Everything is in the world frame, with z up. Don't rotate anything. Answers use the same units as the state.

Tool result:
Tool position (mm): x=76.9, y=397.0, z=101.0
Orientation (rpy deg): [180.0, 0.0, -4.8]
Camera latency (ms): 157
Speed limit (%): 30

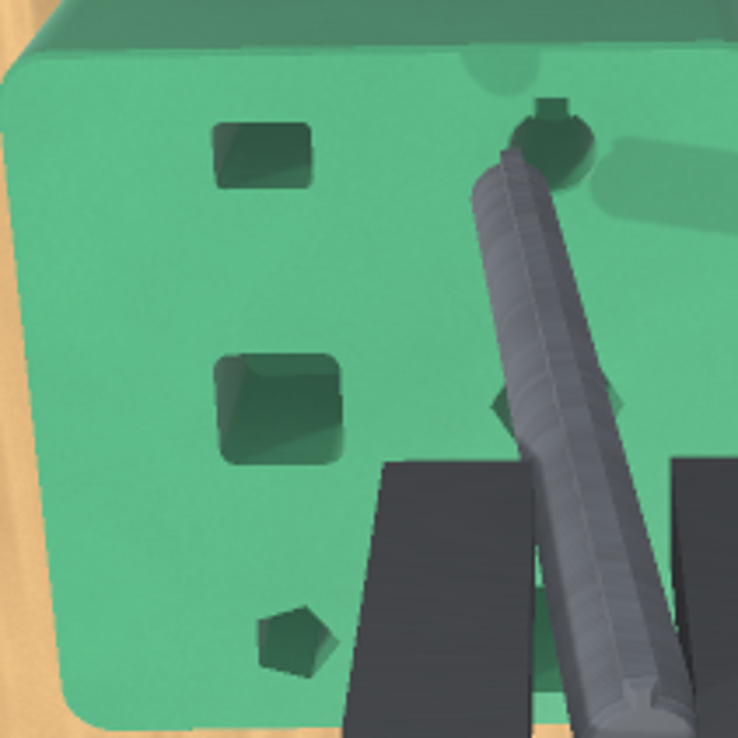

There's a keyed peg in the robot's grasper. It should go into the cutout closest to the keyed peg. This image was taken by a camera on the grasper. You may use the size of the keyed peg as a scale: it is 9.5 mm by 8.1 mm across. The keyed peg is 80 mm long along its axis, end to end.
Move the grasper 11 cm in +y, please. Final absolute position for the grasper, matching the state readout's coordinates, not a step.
x=76.9, y=507.0, z=101.0
